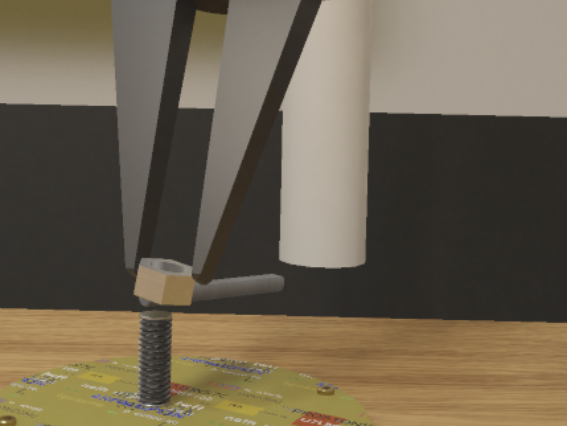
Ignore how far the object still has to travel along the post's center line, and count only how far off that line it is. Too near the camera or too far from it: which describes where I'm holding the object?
Too near the camera.
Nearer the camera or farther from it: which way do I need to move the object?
Farther from it.
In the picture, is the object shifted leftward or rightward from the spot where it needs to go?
It's shifted rightward.
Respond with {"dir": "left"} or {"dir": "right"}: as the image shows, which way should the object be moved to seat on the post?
{"dir": "left"}
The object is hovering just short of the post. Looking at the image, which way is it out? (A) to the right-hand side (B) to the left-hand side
A
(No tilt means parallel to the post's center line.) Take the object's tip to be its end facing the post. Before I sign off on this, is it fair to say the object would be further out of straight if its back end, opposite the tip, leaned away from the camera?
No
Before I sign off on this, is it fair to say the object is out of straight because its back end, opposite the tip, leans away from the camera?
No
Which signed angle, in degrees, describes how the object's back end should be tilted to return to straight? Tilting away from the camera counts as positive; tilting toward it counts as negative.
+4.7°
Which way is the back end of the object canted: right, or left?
It's canted right.
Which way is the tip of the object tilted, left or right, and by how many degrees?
Left, 9.2 degrees
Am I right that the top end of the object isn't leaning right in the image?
No
